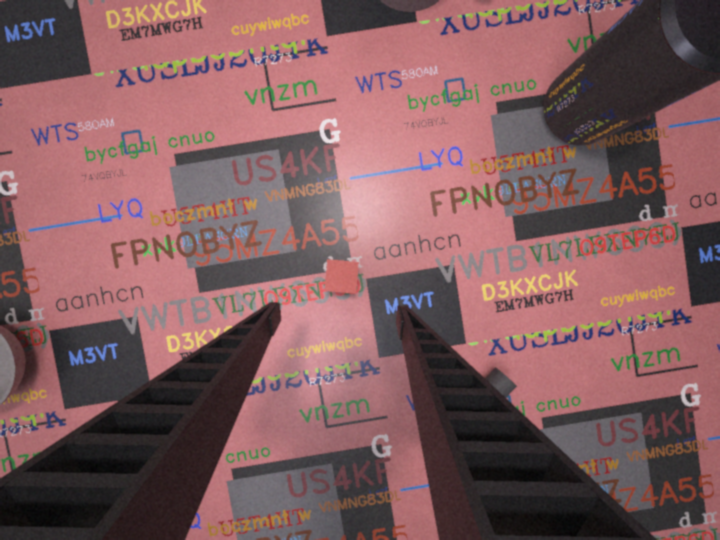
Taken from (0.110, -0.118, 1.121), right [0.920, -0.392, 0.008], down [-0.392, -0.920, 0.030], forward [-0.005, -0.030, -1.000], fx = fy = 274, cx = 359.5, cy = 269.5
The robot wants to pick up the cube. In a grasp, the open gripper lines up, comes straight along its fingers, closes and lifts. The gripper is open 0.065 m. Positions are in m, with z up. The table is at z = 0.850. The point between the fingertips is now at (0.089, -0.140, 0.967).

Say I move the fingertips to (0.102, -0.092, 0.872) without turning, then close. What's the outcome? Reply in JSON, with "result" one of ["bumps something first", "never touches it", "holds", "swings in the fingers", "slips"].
{"result": "never touches it"}

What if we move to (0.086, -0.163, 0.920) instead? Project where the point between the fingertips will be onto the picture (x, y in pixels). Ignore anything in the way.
(352, 331)

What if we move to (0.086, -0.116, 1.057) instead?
(261, 296)

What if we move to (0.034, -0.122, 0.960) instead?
(241, 318)

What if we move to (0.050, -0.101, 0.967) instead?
(247, 276)
